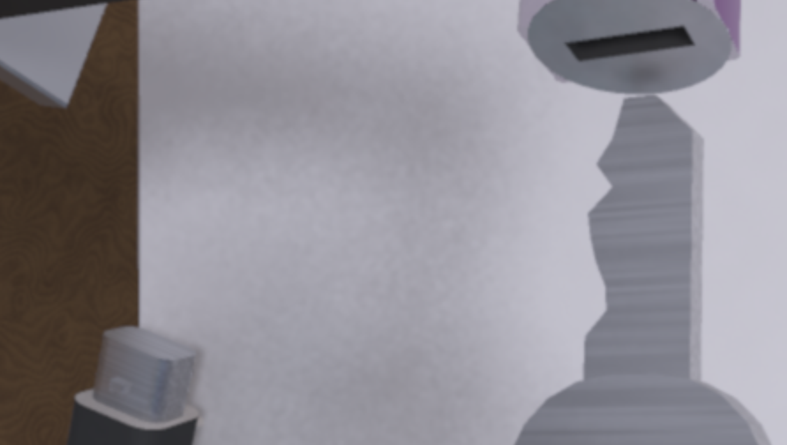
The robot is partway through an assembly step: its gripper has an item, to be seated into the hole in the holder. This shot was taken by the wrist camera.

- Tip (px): [645, 100]
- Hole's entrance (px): [629, 43]
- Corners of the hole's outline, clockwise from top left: [564, 42], [684, 24], [695, 44], [578, 61]
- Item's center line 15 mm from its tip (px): [642, 297]
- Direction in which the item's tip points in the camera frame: [0.01, -1.00, 0.09]
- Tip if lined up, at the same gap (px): [629, 59]
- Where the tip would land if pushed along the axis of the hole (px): [646, 85]

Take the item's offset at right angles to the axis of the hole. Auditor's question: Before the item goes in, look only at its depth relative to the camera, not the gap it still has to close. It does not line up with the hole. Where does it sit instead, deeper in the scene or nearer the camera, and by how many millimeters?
Deeper in the scene, 6 mm

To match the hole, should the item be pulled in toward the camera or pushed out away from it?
Pulled in

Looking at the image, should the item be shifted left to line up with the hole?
Yes

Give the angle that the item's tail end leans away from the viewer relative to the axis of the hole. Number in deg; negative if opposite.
12

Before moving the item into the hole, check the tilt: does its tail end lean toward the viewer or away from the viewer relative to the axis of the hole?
Away
